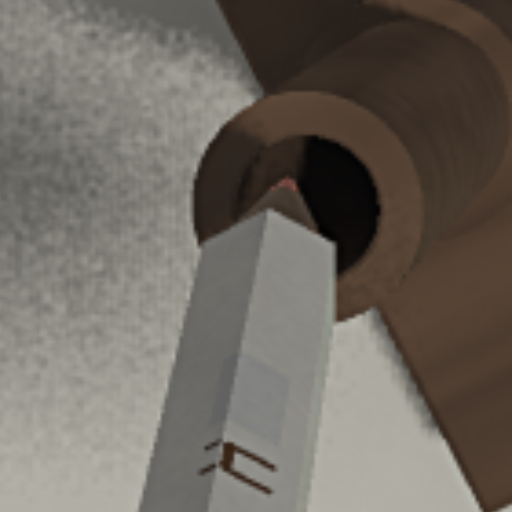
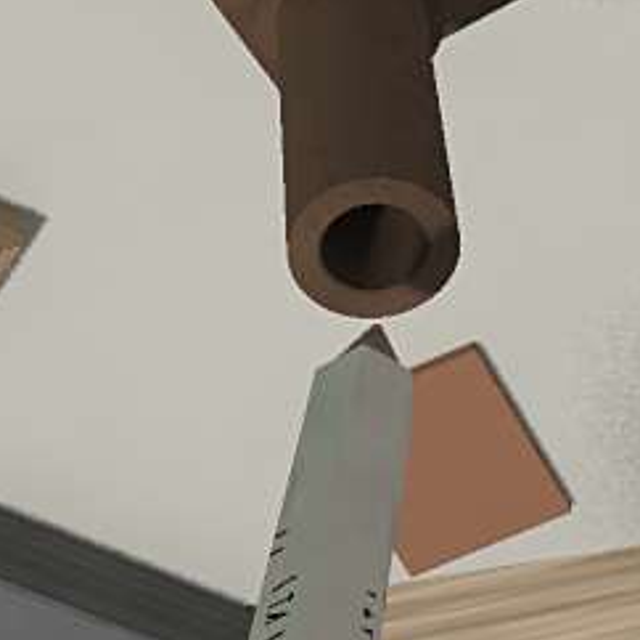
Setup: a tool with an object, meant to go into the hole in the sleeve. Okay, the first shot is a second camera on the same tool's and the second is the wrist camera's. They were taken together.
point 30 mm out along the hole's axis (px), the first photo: [185, 312]
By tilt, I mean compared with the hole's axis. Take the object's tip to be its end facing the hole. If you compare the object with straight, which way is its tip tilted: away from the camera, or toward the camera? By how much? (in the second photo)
Away from the camera, 15 degrees
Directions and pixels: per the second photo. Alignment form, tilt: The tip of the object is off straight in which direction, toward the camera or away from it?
The tip is off straight by 15° away from the camera.
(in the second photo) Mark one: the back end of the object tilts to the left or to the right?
left
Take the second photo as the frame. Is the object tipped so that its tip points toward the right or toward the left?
Its tip points toward the right.
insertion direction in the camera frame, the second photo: [-0.12, -0.52, 0.85]
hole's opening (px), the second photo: [374, 249]
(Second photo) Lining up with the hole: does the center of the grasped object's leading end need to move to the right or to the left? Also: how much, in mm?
right, 0.4 mm
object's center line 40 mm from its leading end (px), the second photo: [326, 585]
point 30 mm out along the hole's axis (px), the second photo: [399, 499]
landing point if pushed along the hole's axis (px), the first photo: [311, 165]
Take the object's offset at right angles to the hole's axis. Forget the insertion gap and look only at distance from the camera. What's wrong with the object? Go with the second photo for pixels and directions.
Too far from the camera.
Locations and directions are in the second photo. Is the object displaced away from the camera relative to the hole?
Yes
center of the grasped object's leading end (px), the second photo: [377, 328]
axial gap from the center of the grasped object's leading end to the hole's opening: 6.9 mm
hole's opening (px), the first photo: [306, 208]
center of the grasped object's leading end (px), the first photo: [287, 184]
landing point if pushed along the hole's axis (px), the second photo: [371, 275]
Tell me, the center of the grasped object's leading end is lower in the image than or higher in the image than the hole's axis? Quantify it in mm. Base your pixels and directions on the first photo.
higher, 2.7 mm
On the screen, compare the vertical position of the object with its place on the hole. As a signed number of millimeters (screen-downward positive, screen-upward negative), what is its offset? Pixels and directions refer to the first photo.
-2.7 mm
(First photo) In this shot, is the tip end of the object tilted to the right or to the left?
It's tilted to the left.
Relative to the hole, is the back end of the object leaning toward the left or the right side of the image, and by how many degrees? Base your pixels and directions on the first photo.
Toward the right side, 7 degrees
